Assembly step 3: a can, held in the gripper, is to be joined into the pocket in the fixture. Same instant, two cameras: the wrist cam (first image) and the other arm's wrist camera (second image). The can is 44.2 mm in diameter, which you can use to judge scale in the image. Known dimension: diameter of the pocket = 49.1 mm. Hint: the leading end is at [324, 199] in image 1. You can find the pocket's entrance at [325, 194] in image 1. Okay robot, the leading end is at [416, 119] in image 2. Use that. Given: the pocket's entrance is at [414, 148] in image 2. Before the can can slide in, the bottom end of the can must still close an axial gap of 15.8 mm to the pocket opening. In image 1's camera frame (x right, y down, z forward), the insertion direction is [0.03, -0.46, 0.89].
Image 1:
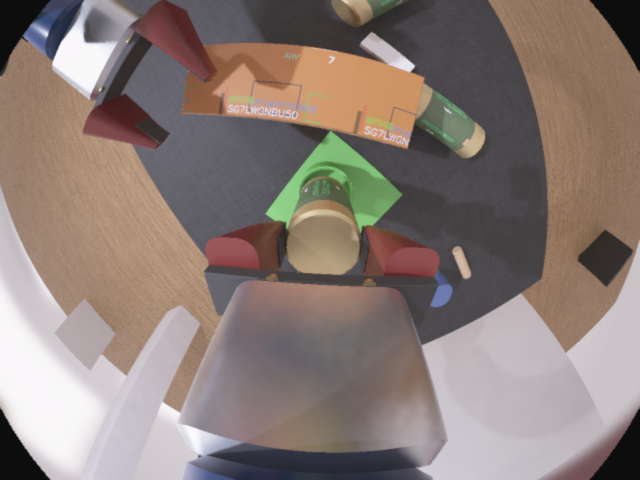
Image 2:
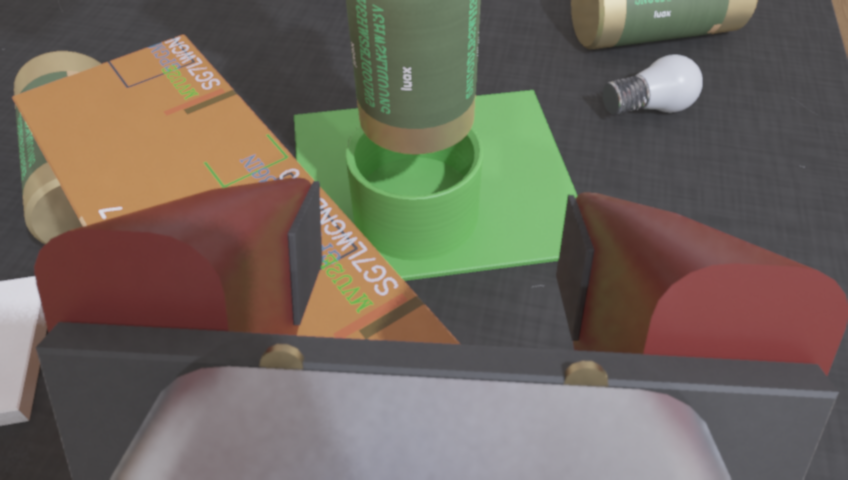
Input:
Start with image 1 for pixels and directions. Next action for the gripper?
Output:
It's lined up and straight, so slide it straight in.
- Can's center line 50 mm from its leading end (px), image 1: [323, 219]
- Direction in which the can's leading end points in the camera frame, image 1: [0.02, -0.46, 0.89]
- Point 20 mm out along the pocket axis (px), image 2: [413, 109]
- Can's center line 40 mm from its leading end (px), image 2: [414, 27]
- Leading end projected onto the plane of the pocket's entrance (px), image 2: [417, 149]
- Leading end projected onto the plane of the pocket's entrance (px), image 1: [324, 194]

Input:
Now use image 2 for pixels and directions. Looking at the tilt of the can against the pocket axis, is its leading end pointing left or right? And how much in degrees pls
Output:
0 degrees
